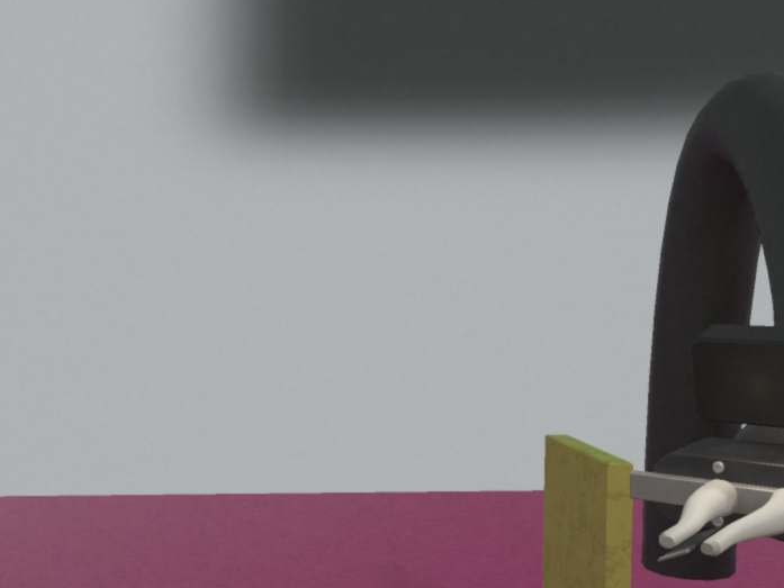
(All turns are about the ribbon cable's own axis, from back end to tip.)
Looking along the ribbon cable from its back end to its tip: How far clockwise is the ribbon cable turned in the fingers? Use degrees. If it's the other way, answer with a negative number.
25
